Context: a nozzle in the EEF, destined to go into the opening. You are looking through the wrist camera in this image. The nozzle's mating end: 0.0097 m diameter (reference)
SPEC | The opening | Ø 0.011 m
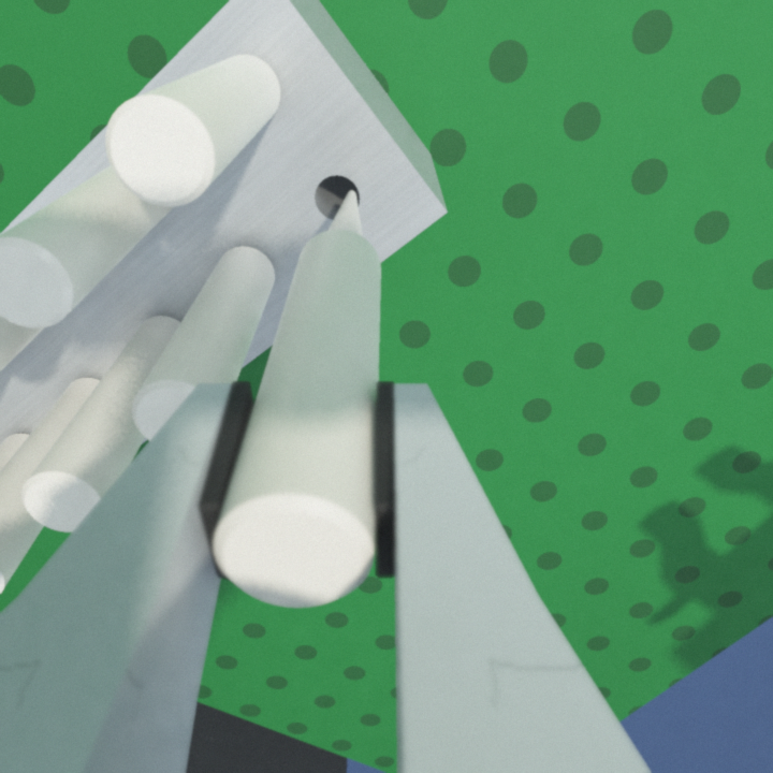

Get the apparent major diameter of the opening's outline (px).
46

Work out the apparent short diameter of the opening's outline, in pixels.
44

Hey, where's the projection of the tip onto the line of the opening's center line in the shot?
(335, 205)

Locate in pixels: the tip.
(351, 194)

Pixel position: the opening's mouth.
(337, 198)

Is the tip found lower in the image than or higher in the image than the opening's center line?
higher

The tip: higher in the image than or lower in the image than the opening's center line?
higher

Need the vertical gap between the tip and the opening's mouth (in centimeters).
0.6

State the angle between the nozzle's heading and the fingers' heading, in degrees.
6

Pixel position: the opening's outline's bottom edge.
(338, 220)

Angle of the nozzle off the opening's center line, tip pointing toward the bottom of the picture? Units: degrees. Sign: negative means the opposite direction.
-2

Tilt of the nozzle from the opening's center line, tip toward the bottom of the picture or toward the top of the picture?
up

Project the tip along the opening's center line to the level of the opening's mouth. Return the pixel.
(352, 188)

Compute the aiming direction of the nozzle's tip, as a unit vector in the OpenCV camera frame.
[0.00, -0.54, 0.84]

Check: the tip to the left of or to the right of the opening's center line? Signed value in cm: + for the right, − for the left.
0.4

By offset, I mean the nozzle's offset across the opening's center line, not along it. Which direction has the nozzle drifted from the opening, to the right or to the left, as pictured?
It has drifted to the right.

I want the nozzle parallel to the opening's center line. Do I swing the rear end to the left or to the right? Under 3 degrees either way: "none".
none

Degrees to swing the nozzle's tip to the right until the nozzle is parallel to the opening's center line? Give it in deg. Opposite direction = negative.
0
